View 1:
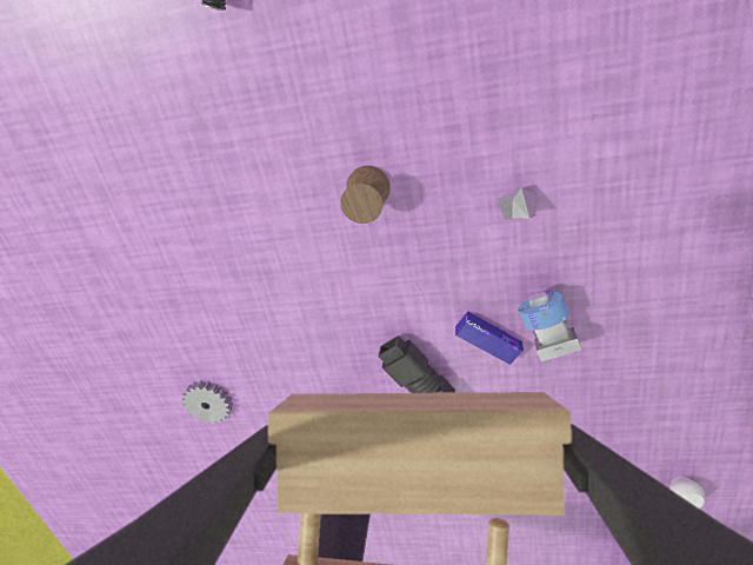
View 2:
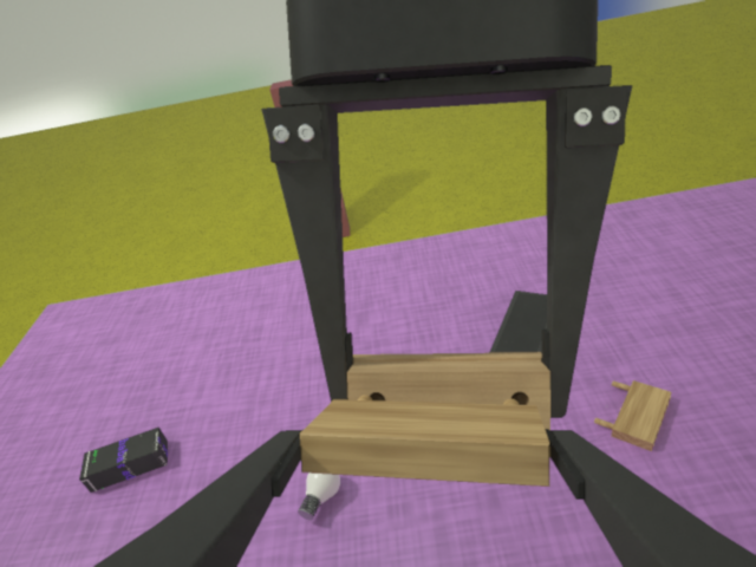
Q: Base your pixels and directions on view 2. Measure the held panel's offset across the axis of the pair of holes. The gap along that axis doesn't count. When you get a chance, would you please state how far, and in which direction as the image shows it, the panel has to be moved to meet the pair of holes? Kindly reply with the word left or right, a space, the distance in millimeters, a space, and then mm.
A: right 4 mm
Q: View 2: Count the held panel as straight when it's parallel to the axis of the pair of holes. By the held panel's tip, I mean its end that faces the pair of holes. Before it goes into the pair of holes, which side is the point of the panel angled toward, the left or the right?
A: It's angled toward the right.
